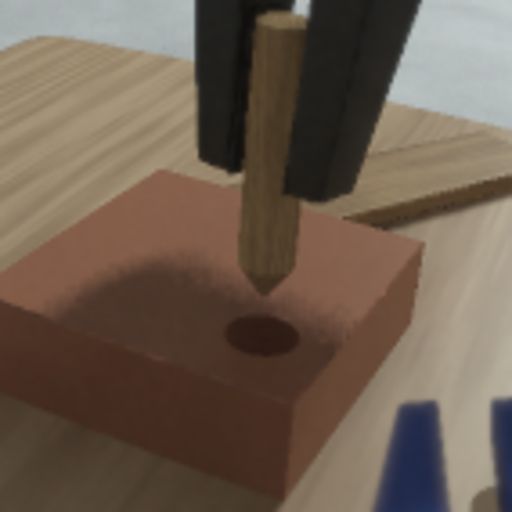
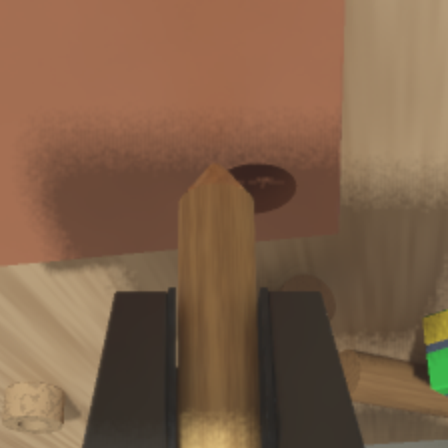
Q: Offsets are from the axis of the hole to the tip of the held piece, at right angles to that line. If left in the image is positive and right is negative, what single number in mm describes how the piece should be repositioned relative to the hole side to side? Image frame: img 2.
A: -4.8 mm

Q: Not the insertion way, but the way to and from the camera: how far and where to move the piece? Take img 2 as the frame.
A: 8.2 mm farther from the camera
